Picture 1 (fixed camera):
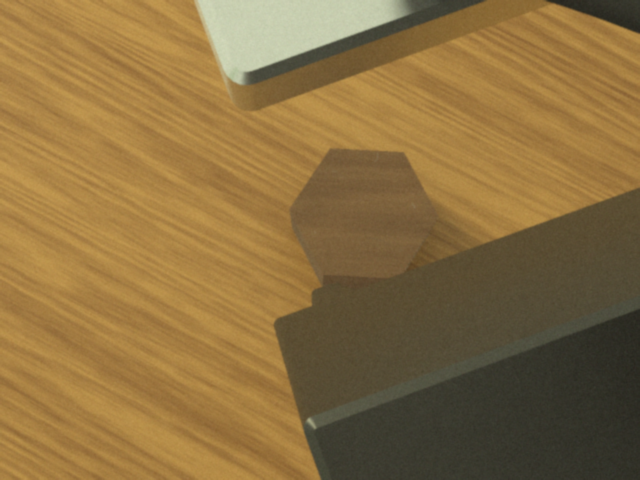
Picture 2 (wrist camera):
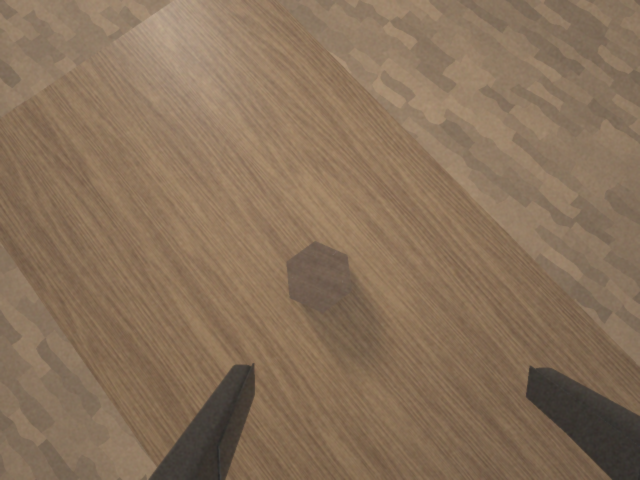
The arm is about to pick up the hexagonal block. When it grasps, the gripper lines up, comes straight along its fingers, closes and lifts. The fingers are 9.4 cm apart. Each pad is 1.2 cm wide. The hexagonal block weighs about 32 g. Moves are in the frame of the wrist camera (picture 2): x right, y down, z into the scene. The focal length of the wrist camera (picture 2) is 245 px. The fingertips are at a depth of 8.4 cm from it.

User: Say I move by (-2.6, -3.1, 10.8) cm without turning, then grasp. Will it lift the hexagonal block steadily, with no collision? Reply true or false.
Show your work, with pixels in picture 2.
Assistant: Open fingertips: (258, 260) and (378, 262)
Their height above the table: 1.1 cm
Way in: clear.
The fingers overlap it by 2.4 cm from their tips.
Width at the pads: 4.4 cm
Once gripped, the pads press on it head-on.
Weight: about 32 g
Center of mass: (318, 276)
The pads can hold that.
Answer: true

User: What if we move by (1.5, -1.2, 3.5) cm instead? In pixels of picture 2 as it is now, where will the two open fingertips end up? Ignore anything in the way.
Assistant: (305, 312) and (497, 314)

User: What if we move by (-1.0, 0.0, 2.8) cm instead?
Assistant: (249, 343) and (453, 345)
